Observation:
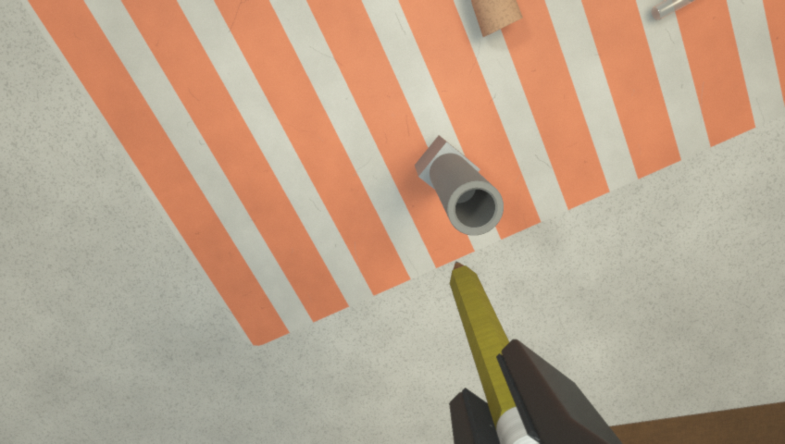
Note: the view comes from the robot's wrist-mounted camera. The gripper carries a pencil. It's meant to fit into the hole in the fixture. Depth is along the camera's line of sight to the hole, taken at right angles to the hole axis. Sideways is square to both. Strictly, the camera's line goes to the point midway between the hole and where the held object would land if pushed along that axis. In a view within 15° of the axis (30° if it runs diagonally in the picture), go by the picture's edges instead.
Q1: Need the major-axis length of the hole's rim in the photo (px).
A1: 41

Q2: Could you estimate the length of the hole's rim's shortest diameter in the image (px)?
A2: 38

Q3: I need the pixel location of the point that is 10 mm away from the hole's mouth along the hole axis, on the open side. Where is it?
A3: (480, 215)

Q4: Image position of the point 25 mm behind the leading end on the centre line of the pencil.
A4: (468, 291)

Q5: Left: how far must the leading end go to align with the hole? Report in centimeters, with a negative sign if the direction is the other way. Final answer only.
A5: -1.70

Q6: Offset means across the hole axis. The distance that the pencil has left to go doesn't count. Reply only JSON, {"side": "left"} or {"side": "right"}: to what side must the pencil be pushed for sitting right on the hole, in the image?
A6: {"side": "right"}

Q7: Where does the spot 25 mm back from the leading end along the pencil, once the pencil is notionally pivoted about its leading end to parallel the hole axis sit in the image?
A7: (468, 291)

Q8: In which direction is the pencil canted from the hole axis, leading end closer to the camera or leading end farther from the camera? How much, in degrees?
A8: 0 degrees

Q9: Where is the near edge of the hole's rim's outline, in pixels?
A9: (466, 191)

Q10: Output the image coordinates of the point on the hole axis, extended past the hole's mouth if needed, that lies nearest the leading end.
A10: (488, 226)

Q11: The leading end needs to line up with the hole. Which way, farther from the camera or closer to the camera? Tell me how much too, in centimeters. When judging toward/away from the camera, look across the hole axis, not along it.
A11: 0.71 cm closer

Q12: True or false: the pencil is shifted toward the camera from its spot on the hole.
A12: False

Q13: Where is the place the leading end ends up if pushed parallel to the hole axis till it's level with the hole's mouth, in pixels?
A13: (448, 241)

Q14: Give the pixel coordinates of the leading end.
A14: (456, 262)

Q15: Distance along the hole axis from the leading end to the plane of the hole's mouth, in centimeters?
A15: 2.48 cm

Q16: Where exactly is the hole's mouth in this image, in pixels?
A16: (475, 209)
